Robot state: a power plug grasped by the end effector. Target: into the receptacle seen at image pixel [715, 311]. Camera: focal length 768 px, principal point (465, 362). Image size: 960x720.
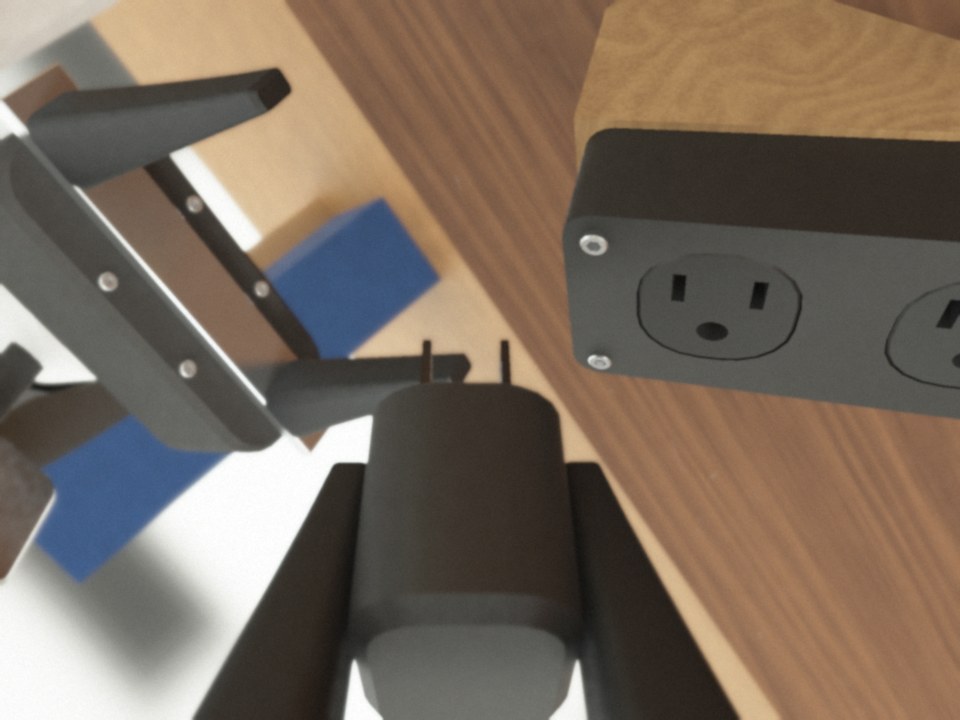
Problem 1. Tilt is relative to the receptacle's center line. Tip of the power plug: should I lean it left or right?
Right.
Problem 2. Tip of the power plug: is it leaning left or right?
Left.
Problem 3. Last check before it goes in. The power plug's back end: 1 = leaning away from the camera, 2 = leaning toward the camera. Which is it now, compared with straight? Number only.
2
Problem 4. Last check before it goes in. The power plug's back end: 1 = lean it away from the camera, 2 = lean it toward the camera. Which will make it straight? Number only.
1
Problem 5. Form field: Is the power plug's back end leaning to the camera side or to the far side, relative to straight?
The back end leans 12° to the camera side.
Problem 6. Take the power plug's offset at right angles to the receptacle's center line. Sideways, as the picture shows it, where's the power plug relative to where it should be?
Too far left
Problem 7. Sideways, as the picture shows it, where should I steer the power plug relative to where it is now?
Further right
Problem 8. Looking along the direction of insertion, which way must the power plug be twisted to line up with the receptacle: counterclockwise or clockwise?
counterclockwise
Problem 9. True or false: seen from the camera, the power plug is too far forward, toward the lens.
False
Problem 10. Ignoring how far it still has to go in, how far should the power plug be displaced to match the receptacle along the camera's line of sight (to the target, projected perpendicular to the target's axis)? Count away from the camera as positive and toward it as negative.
-6 mm
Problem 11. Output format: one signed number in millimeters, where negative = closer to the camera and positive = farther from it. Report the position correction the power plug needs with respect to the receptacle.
-6
